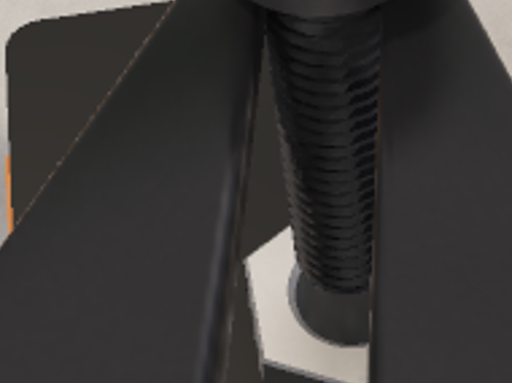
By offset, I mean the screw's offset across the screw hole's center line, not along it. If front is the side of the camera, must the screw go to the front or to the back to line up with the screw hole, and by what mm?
To the front, 0.7 mm.
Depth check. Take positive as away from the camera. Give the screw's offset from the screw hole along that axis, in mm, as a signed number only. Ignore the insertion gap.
+0.7
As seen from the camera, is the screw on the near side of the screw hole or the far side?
far
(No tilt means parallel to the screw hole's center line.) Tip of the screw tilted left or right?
Right
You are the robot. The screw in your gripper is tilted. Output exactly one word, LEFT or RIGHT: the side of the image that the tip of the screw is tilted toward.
RIGHT
